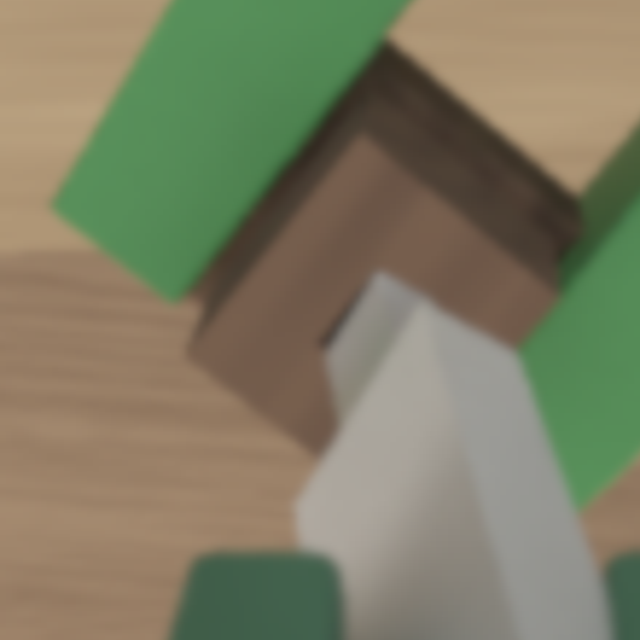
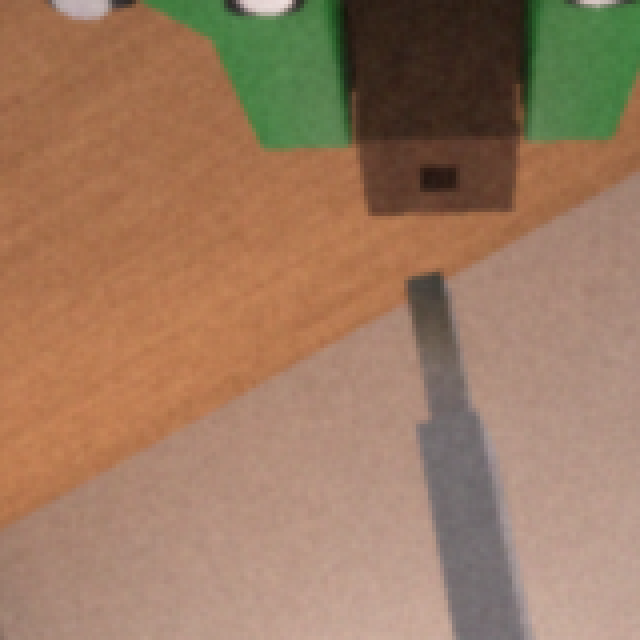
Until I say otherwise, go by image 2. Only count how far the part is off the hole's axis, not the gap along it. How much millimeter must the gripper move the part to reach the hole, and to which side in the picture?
1.4 mm to the right

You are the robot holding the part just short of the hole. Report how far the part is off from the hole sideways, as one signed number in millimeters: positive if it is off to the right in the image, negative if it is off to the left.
-1.4 mm

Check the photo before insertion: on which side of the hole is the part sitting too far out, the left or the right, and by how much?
The left, 1.4 mm

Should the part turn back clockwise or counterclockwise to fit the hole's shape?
clockwise

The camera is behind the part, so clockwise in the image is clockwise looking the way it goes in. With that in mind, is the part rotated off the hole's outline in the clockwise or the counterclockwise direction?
It's rotated off in the counterclockwise direction.

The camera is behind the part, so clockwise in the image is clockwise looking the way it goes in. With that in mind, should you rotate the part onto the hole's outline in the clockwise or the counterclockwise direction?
Rotate it in the clockwise direction.

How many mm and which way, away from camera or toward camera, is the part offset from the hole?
3.1 mm toward the camera.

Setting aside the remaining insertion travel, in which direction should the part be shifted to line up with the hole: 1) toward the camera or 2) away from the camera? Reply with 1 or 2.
2

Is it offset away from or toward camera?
Toward

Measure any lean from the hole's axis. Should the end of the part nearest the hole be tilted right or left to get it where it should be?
right

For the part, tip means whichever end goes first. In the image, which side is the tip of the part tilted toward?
Left
